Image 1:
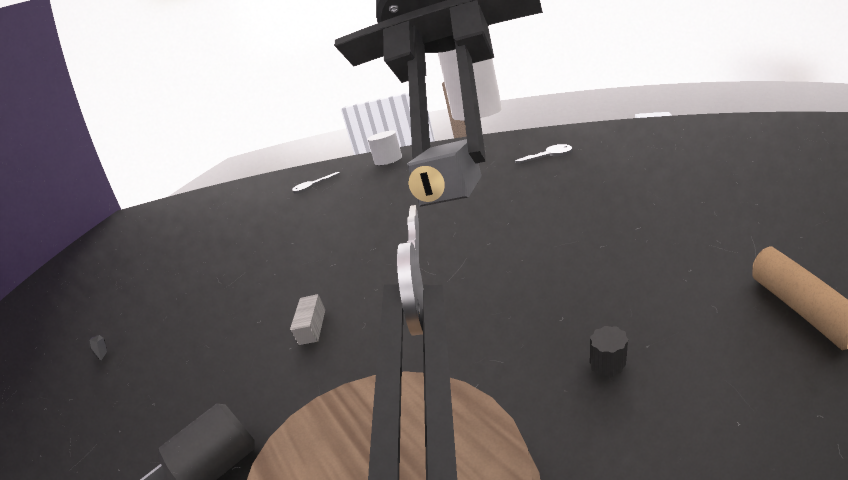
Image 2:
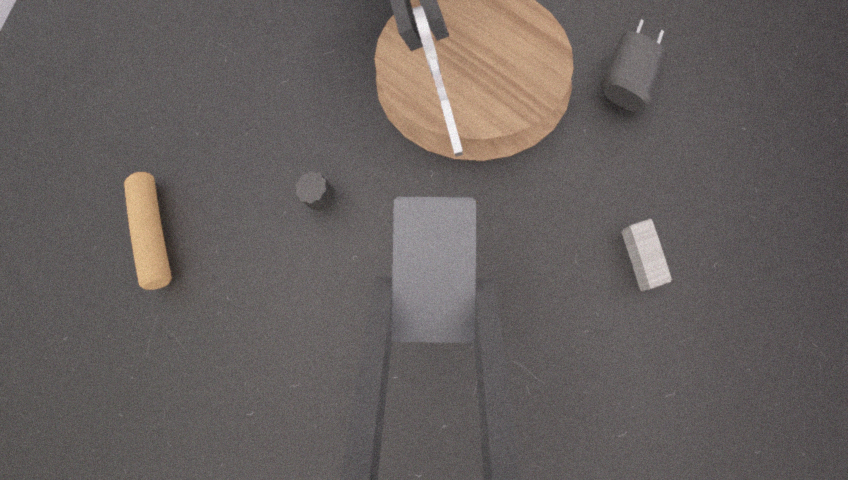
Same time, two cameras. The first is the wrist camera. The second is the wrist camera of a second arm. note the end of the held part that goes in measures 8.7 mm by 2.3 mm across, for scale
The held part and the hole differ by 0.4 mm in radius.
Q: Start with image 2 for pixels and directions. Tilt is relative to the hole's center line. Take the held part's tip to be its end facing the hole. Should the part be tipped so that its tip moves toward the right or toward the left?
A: Its tip should move toward the left.
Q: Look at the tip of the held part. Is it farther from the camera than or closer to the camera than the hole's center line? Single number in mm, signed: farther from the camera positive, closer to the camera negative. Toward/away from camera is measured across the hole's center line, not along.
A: 5
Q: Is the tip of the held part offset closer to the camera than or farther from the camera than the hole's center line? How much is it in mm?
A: 5 mm farther
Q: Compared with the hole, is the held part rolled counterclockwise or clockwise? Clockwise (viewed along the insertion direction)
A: Clockwise
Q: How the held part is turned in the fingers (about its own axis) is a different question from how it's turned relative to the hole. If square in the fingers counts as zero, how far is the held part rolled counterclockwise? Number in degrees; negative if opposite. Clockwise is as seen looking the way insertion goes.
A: 11
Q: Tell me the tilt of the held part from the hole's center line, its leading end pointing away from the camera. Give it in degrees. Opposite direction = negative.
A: -14
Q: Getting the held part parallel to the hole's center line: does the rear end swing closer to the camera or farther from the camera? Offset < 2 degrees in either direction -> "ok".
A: Closer
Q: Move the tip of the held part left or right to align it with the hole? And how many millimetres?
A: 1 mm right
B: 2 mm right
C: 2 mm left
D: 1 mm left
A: C
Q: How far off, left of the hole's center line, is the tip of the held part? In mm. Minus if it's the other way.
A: -2
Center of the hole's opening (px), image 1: (426, 184)
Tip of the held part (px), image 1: (413, 208)
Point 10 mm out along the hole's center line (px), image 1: (419, 190)
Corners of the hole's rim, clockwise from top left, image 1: (419, 173), (426, 171), (433, 194), (426, 196)
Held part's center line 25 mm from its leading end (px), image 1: (413, 246)
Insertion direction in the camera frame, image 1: [0.26, -0.39, 0.89]
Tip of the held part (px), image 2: (458, 154)
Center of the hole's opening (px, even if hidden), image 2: (451, 202)
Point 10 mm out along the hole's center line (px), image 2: (451, 166)
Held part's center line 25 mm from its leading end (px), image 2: (440, 87)
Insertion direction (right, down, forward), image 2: [-0.01, 1.00, -0.04]
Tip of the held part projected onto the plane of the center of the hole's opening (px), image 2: (458, 204)
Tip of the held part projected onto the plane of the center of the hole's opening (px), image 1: (424, 196)
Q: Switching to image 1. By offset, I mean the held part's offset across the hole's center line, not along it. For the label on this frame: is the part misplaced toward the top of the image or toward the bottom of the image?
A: Bottom
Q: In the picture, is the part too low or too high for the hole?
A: It's too low in the picture.
